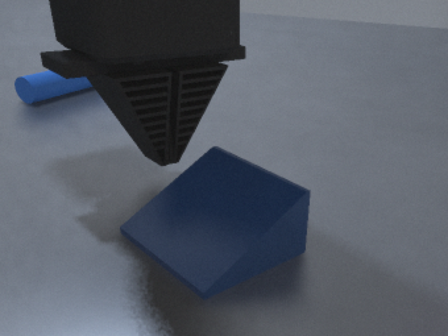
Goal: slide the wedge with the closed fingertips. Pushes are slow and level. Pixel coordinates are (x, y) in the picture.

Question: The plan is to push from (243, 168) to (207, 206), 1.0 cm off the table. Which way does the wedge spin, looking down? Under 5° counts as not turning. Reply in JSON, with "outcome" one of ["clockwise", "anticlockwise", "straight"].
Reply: {"outcome": "anticlockwise"}
